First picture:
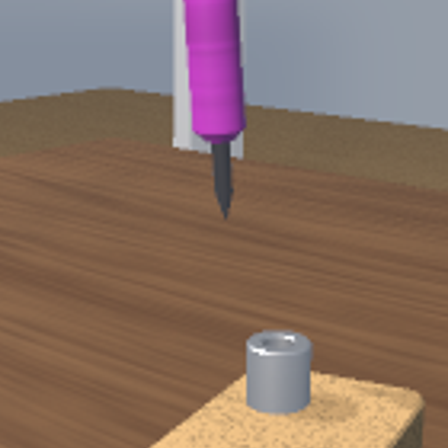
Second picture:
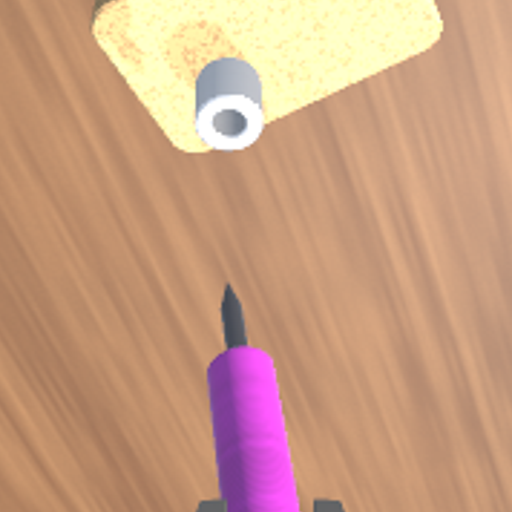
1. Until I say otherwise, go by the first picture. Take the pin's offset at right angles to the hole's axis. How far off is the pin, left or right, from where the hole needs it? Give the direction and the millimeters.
9.5 mm left

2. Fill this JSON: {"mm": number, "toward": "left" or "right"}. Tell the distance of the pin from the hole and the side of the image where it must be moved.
{"mm": 9.5, "toward": "right"}

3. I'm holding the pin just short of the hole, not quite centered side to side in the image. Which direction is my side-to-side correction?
Rightward.

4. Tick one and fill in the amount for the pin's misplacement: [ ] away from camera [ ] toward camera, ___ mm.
Away from camera, 14.1 mm

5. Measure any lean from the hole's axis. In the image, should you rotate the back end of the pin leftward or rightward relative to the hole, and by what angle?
Rightward, 4°

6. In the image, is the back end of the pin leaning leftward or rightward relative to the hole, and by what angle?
Leftward, 4°

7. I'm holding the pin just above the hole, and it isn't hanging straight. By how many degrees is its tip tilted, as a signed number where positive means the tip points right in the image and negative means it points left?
4°

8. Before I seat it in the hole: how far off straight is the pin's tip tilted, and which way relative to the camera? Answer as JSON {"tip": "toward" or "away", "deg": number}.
{"tip": "away", "deg": 3}
